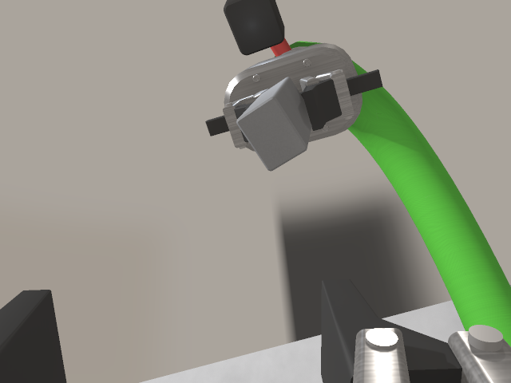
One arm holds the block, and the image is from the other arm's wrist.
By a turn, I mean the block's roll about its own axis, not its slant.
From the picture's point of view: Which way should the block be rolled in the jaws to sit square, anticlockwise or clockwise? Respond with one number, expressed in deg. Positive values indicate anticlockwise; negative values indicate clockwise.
-16
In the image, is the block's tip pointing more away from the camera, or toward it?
Toward
